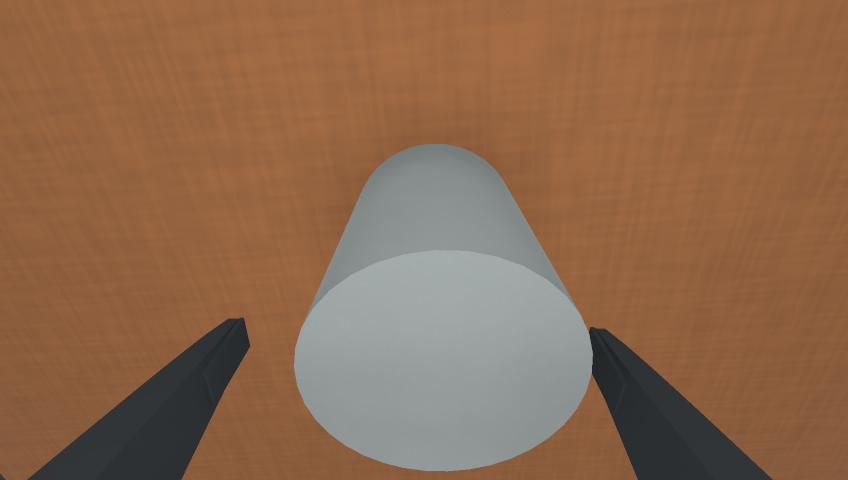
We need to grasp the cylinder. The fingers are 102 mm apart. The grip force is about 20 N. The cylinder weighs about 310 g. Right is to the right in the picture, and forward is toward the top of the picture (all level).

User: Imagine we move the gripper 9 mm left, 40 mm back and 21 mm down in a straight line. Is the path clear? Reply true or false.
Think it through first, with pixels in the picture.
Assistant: Path of the gripper's tip: [417, 336] to [396, 380]
Height above the table: 67 mm to 46 mm
Nothing is in the way.
Answer: true
